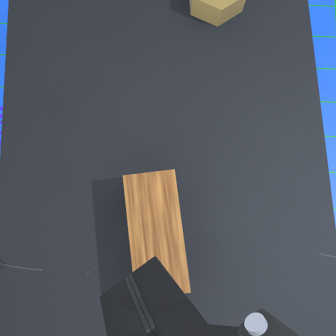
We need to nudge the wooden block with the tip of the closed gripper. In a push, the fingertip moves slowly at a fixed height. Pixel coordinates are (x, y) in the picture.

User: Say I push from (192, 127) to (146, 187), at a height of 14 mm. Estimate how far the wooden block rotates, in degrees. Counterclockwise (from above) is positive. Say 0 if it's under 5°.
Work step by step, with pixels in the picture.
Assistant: In the picture, it goes mostly down.
The center of mass is at (156, 232).
The push's line passes left of the center of mass.
Pushing down, left of the center of mass, turns it counterclockwise.
Answer: 31
